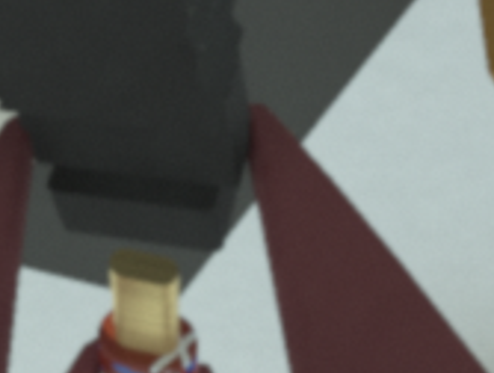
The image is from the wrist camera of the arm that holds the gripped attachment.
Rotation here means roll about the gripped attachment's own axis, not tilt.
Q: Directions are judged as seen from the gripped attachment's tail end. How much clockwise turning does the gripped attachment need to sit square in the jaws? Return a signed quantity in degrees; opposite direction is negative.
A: -17
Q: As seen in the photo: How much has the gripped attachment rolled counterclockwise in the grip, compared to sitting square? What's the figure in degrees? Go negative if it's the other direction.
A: -17
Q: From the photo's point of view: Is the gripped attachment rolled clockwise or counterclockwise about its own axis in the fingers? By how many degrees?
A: 17° clockwise
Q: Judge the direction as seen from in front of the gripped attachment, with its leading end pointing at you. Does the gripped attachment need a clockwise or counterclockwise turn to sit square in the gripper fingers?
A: clockwise
